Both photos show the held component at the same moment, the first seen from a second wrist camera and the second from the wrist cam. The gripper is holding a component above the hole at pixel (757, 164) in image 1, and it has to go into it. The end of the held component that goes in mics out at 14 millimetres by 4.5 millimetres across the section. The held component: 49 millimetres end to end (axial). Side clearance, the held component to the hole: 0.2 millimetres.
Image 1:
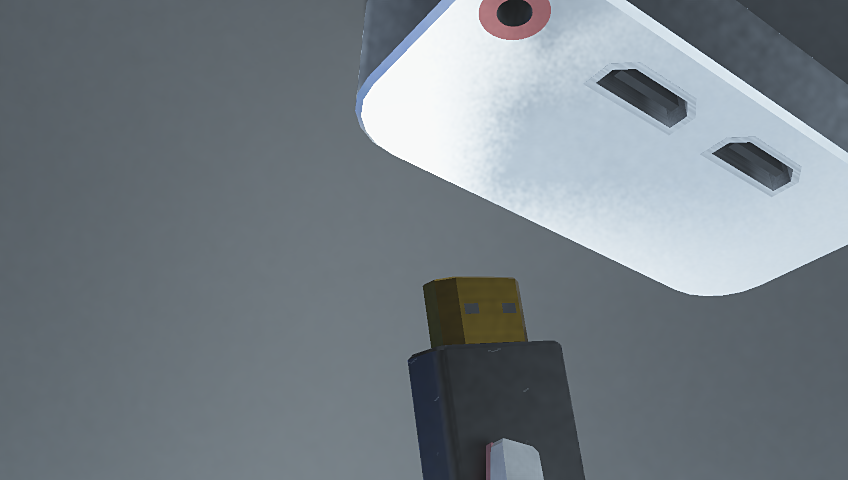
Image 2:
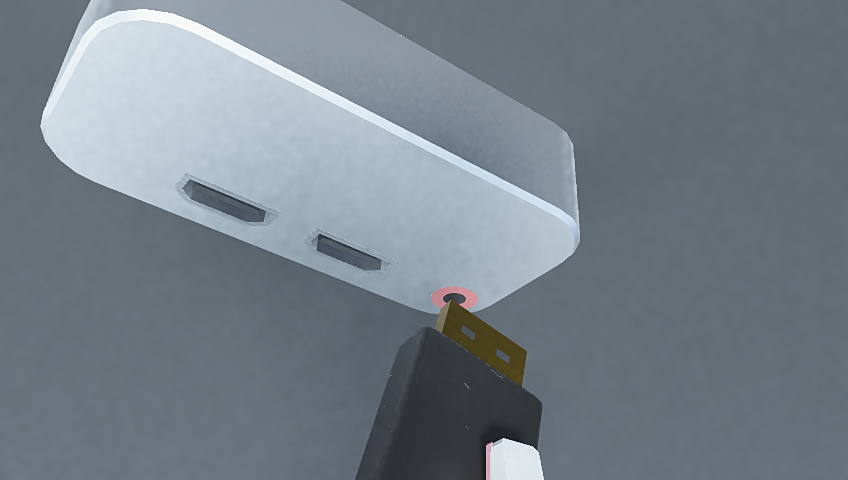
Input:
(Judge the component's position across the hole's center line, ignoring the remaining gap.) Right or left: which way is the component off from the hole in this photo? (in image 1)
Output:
It's off to the left.
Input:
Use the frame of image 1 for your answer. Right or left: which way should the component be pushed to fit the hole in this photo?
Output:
It should be pushed to the right.
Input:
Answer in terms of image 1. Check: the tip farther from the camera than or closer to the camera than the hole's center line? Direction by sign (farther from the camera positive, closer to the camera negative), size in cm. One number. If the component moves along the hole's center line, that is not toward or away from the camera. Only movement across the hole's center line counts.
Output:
-1.12
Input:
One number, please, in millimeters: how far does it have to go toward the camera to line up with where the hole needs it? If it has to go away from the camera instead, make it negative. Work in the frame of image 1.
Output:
-11.2 mm
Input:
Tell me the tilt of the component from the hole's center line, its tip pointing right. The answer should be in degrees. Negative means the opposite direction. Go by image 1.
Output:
-4
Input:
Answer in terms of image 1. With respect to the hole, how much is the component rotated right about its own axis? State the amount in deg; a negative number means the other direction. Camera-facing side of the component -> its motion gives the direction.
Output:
-3
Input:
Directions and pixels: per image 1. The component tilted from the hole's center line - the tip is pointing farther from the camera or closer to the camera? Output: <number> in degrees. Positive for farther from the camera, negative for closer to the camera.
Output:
-21
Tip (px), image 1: [475, 280]
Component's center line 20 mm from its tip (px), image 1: [499, 434]
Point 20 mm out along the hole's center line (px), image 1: [786, 281]
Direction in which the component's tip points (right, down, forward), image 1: [-0.13, -0.96, 0.26]
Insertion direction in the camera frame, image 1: [0.03, -0.83, 0.56]
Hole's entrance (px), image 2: [225, 203]
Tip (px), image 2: [480, 332]
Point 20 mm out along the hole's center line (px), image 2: [201, 311]
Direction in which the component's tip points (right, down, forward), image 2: [0.21, -0.58, 0.79]
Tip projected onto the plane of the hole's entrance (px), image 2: [481, 214]
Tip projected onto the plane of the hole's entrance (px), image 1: [474, 155]
